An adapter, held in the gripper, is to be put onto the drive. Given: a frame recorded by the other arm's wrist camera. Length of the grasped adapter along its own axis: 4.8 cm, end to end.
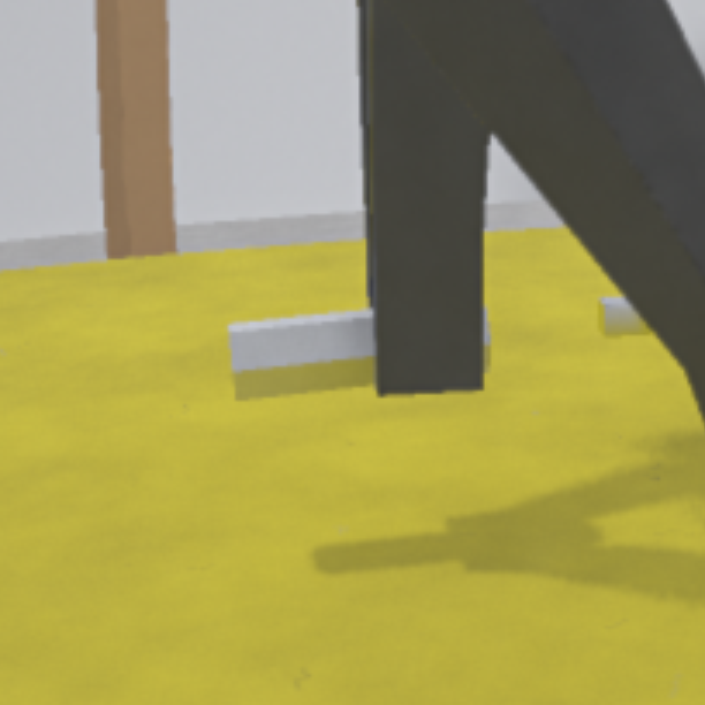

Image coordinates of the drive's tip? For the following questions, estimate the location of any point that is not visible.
(601, 317)
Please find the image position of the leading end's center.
(484, 335)
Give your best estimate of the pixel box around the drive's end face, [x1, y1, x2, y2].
[598, 297, 605, 337]
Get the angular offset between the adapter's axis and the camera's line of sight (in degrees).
81
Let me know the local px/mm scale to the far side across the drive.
1.1
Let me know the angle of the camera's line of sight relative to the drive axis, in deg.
77
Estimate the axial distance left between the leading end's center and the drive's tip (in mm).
22.0
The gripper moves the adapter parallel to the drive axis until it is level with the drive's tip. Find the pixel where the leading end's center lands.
(597, 327)
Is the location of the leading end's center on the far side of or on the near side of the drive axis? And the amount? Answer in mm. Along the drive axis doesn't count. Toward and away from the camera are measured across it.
Unclear from this view: probably between 6.0 mm to the near side and 7.0 mm to the far side. A closer look or another angle would help.
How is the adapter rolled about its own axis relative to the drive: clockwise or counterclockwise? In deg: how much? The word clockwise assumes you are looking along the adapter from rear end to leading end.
2 degrees counterclockwise
